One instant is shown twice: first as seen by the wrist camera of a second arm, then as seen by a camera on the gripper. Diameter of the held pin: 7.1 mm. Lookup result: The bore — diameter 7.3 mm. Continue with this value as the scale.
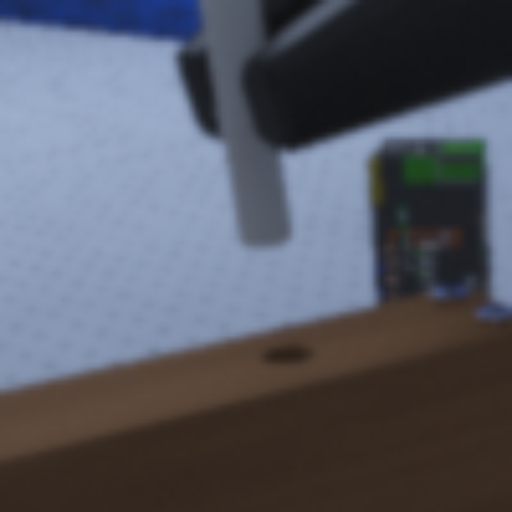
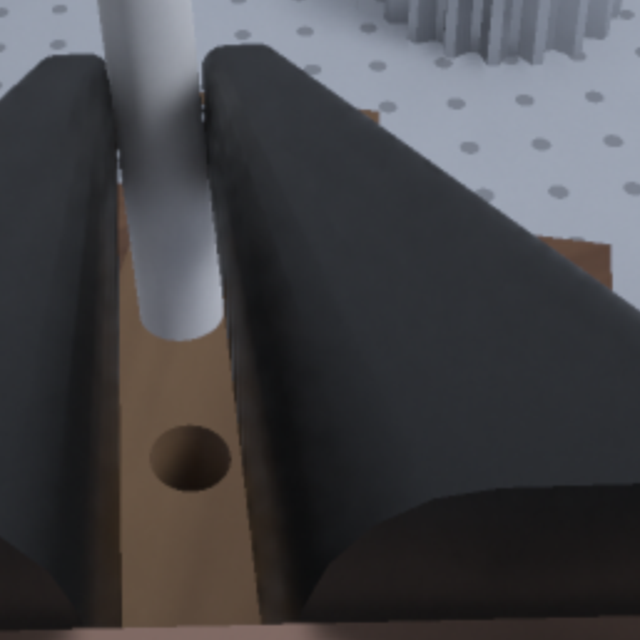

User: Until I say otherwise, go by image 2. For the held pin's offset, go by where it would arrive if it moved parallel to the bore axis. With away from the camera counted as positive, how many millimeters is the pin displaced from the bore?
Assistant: 1.8 mm

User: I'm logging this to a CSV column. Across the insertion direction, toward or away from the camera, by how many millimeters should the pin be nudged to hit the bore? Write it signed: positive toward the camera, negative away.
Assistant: 1.8
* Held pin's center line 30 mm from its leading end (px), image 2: [144, 6]
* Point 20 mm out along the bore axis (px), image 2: [181, 301]
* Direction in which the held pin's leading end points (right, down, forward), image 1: [0.08, 0.86, 0.50]
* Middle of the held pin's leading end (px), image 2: [181, 312]
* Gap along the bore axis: 16.8 mm

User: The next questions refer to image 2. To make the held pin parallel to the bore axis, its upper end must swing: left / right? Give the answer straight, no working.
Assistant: Right

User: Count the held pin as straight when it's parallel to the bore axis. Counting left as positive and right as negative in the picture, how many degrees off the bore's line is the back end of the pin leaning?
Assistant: 2.8°
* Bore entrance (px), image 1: [287, 355]
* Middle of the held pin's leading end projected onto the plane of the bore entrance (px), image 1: [277, 358]
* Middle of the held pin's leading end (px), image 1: [266, 238]
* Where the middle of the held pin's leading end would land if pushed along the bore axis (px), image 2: [189, 441]

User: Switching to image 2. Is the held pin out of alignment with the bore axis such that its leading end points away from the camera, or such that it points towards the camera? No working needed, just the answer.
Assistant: Towards

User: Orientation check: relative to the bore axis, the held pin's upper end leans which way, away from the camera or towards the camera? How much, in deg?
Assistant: Away, 6.4°
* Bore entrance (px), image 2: [190, 457]
